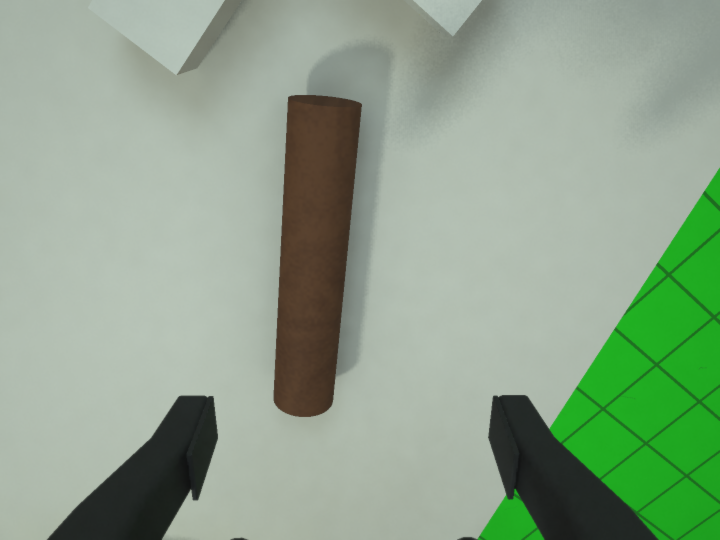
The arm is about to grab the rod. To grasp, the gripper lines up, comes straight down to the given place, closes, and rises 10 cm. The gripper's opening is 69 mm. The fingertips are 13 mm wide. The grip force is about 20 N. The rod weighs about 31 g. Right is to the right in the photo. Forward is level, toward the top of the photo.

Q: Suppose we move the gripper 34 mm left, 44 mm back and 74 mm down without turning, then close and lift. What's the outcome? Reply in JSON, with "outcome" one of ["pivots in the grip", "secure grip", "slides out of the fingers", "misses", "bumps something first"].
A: {"outcome": "secure grip"}
